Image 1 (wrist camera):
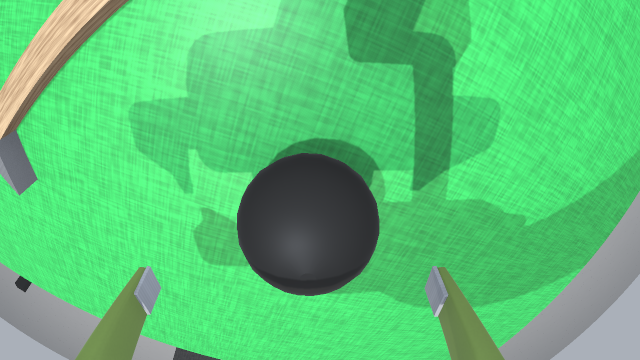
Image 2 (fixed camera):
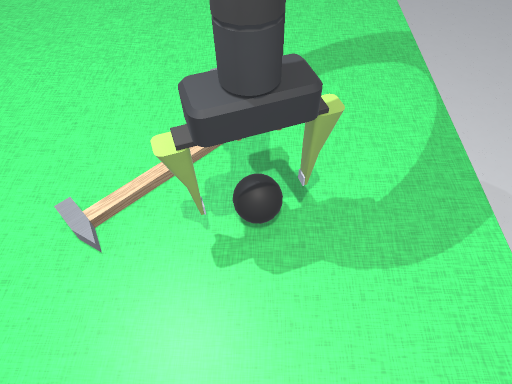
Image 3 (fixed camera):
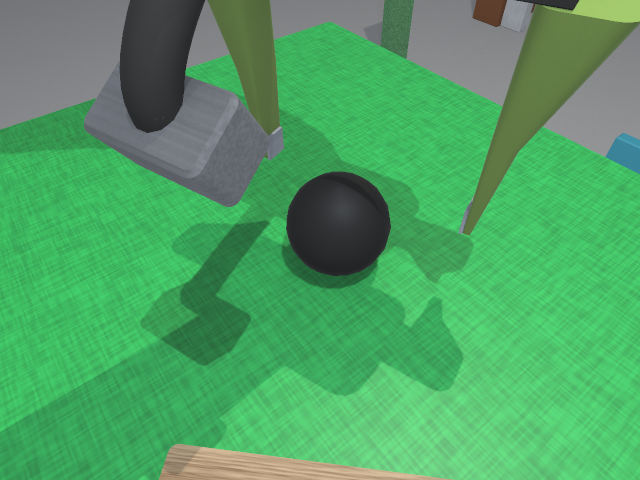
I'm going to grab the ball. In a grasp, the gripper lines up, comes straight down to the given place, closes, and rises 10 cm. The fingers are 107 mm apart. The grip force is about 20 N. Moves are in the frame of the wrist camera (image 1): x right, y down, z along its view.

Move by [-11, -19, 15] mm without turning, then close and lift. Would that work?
Yes.

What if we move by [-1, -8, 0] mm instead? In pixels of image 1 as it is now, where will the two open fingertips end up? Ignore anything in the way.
[152, 258] and [426, 258]

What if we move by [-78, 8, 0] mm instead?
[44, 269] and [226, 296]

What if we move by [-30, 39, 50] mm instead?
[162, 307] and [339, 315]
